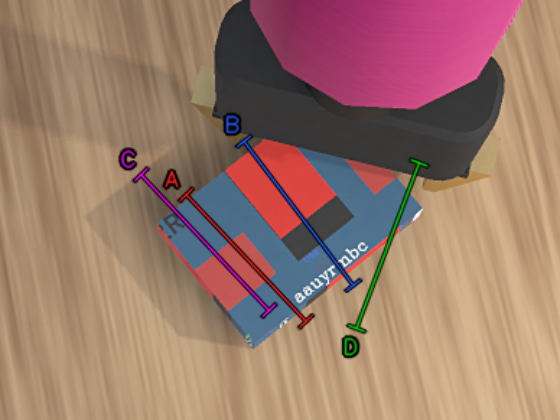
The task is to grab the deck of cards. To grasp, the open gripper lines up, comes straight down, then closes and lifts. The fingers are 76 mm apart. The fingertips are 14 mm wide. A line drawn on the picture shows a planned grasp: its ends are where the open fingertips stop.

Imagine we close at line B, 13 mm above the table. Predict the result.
It's held firmly, and lifts cleanly.
